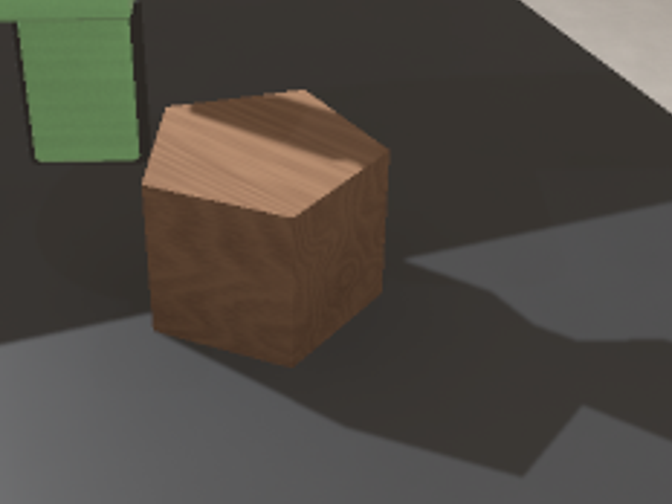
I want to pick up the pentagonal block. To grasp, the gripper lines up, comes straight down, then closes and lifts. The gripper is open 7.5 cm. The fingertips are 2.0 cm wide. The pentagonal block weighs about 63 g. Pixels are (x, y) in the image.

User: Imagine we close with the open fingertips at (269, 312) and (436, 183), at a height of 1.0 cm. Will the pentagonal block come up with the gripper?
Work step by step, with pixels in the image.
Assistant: Way in: a finger hits the pentagonal block at (208, 196).
Answer: No
